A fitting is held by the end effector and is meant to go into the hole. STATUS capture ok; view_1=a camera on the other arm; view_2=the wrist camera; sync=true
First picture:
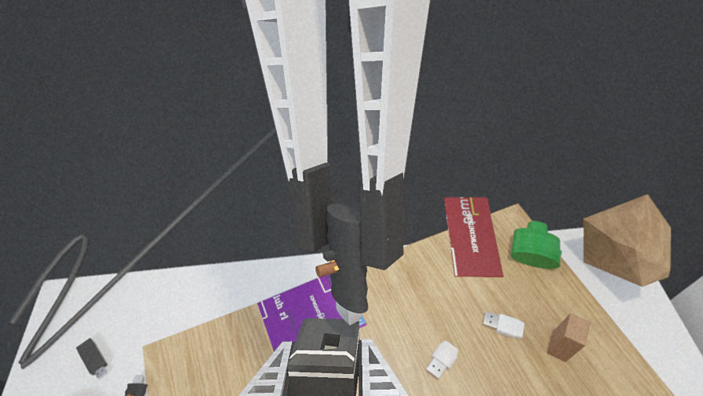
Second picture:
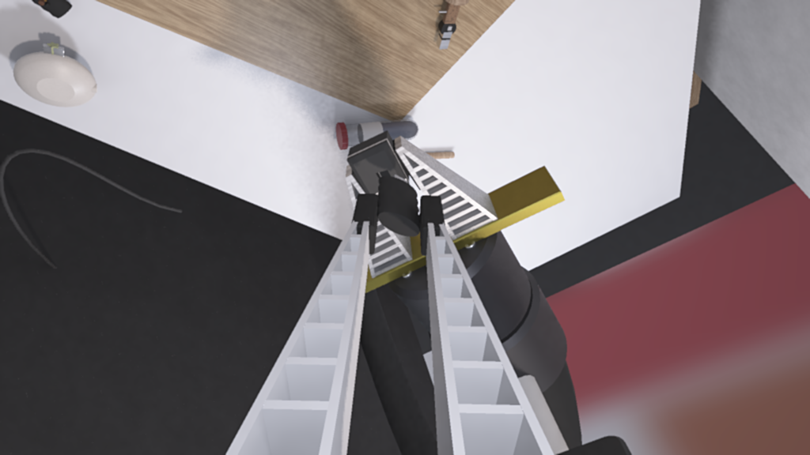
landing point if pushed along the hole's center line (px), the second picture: (398, 172)

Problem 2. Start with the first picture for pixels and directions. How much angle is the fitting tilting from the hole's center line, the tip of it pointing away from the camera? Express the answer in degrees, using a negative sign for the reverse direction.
2

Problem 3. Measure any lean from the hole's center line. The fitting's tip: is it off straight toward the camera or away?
Away, by 2°.
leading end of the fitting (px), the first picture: (350, 318)
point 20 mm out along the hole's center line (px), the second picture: (384, 201)
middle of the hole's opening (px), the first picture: (330, 341)
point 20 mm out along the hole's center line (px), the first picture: (327, 280)
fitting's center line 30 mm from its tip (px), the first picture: (345, 222)
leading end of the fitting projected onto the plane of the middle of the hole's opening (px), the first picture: (351, 341)
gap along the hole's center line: 7.6 mm
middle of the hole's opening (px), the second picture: (385, 178)
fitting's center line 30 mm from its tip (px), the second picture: (398, 220)

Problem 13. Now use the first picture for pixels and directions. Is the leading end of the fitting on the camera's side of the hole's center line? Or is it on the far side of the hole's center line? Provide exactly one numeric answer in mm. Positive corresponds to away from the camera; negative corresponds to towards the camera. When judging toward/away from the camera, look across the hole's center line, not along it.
-0.7
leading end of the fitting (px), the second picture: (398, 180)

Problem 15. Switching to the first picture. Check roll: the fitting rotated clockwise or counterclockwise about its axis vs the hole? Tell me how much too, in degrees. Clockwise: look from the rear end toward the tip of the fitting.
counterclockwise, 34°

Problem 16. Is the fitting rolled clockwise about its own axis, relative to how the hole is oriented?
no

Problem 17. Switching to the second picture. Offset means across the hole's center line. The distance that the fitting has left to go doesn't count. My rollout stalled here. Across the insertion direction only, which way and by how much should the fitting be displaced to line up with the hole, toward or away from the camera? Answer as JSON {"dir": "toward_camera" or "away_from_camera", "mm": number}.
{"dir": "away_from_camera", "mm": 3.0}

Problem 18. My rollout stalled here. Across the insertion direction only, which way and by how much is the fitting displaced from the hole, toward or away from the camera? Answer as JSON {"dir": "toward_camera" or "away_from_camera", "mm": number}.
{"dir": "toward_camera", "mm": 3.0}
